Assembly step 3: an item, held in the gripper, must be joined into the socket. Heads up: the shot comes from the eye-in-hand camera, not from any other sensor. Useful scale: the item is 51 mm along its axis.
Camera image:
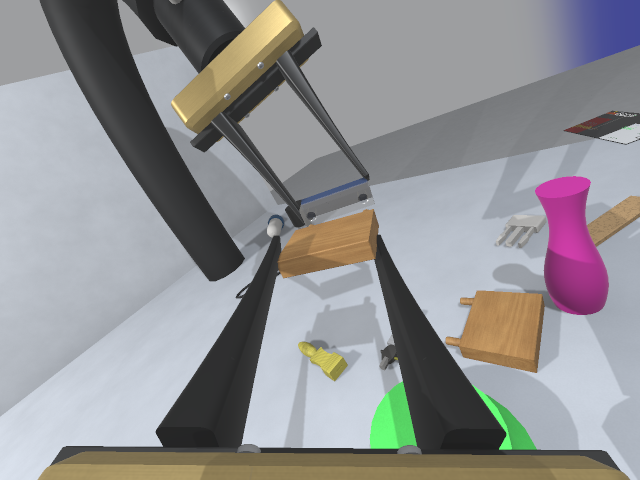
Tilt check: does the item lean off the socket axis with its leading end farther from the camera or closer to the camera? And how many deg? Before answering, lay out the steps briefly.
Leading end at x=338, y=220
50 mm back along its center line: x=323, y=259
If it were straight, that would be at x=342, y=262
The difference has a component of 3.1 px closer to the camera
At about 1.6 px/mm, that's 3.1 / 1.6 = 1.9 mm
Its back end leans asin(1.9 / 50) = 2° that way, so its leading end points farther from the camera
Answer: 2° farther

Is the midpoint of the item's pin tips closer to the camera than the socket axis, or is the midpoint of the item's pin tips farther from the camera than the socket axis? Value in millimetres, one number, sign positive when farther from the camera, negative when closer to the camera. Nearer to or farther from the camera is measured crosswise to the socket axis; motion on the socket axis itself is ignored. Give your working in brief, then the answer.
Leading end at x=338, y=220, socket at x=336, y=207
Gap along the axis ≈ 15.6 mm
Pushed straight in, it lands at x=337, y=211
Its miss has a component of 3.3 px farther from the camera
Scale that way ≈ 1.29 px/mm
Offset = 3.3 / 1.29 = 2.6 mm
Answer: 2.6

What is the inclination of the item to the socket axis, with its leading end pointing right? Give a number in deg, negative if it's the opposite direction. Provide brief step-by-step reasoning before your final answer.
Leading end at x=338, y=220
50 mm back along its center line: x=323, y=259
If it were straight, that would be at x=342, y=262
The difference has a component of 19.0 px left
At about 1.92 px/mm, that's 19.0 / 1.92 = 9.9 mm
Its back end leans asin(9.9 / 50) = 11° that way, so its leading end points right
Answer: 11

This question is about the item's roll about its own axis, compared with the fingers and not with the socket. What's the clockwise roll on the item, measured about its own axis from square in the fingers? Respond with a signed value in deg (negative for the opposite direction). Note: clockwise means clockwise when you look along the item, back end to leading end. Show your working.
Across its leading end, its midline runs from x=309, y=228 to x=370, y=211
Square in the fingers, that would run from x=306, y=218 to x=372, y=223
So it's rolled about 21° counterclockwise
Answer: -21
